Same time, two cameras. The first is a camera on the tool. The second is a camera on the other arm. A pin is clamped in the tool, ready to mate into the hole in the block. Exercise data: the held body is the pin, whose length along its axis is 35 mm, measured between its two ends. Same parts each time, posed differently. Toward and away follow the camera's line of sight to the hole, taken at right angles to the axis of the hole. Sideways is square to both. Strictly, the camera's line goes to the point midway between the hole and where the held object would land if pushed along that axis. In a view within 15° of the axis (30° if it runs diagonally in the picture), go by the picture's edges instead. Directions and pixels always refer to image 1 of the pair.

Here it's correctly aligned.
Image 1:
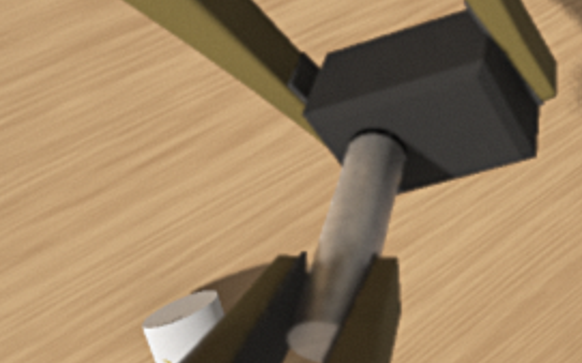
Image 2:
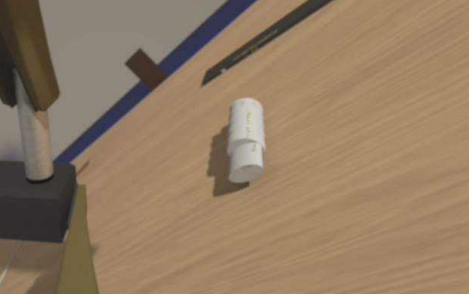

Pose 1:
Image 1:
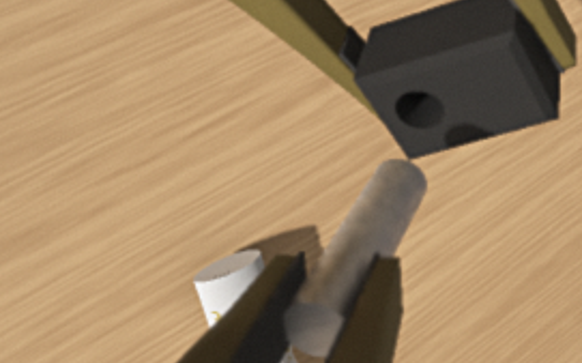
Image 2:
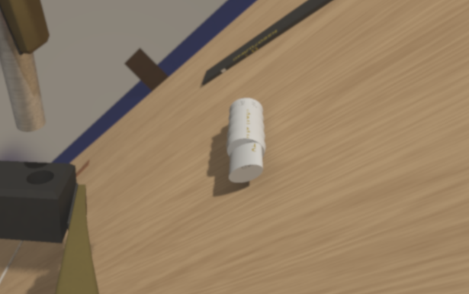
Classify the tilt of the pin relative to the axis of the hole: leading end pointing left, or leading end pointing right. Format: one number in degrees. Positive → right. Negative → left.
10

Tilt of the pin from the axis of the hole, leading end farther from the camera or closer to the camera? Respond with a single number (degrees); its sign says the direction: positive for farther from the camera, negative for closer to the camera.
11

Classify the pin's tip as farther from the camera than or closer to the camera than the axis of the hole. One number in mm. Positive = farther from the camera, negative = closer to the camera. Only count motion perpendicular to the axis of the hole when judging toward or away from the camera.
-1
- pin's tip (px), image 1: [400, 181]
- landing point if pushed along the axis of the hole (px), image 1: [419, 104]

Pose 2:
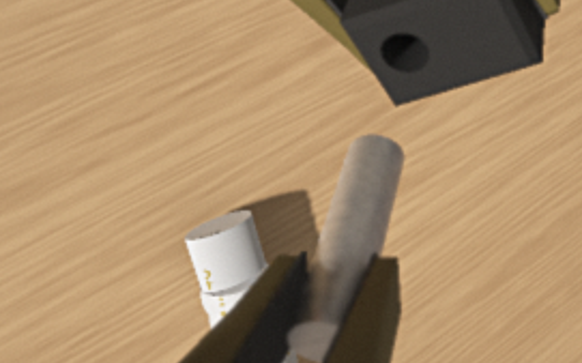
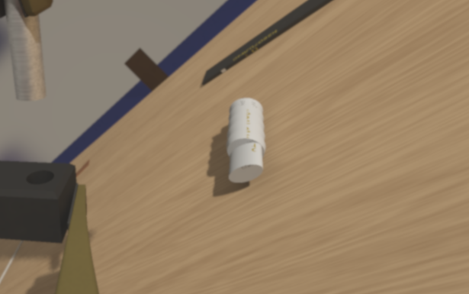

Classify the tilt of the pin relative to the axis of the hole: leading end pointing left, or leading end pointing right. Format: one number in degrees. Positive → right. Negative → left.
0

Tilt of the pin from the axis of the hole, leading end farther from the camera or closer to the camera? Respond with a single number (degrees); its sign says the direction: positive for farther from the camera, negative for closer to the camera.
0

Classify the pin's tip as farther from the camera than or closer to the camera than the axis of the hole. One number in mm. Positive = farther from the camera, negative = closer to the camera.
0
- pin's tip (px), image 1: [376, 155]
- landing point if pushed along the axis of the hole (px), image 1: [405, 53]

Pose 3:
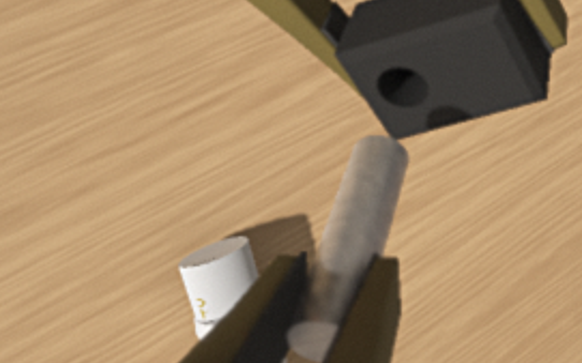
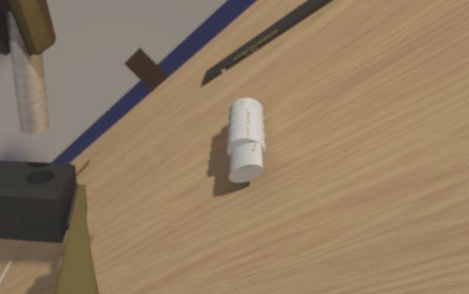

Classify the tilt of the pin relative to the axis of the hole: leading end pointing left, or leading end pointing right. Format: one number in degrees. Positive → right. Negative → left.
0

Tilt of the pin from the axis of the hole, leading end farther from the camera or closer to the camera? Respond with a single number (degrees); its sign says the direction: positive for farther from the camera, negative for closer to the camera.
0
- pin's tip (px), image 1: [381, 155]
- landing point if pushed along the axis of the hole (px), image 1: [402, 87]

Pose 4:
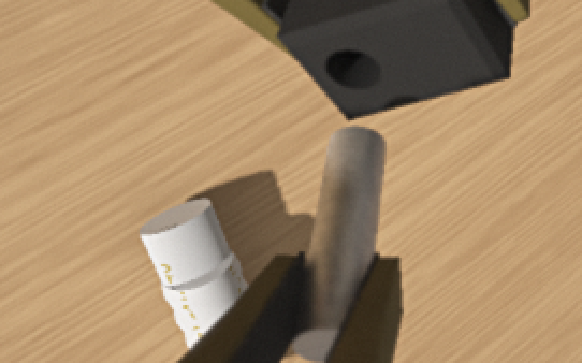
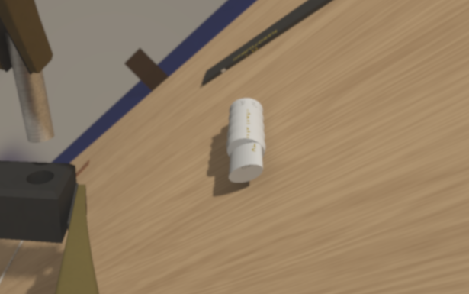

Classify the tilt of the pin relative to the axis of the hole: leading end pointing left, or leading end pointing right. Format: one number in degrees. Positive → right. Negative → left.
-4

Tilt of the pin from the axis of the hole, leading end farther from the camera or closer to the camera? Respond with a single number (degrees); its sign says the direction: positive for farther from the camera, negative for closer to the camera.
3

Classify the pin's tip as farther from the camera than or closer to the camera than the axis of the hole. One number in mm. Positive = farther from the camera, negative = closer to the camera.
4
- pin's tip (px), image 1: [358, 145]
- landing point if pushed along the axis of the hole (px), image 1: [371, 90]

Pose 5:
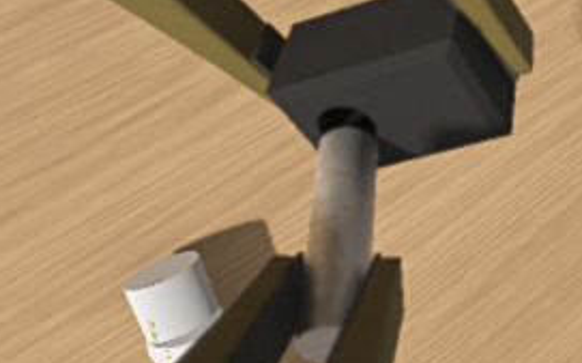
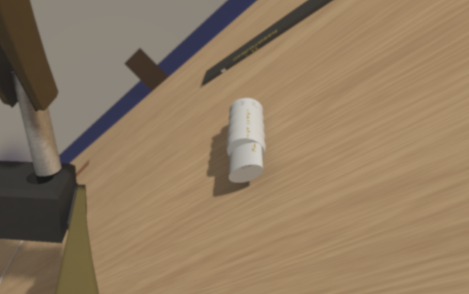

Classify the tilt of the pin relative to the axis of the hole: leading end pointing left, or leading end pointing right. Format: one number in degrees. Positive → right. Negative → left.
-7

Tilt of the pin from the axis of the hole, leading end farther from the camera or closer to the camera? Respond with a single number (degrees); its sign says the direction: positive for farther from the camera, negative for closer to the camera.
3

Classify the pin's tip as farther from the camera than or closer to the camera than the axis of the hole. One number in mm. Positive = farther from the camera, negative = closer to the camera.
4
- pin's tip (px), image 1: [348, 147]
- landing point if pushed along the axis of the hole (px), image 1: [349, 144]
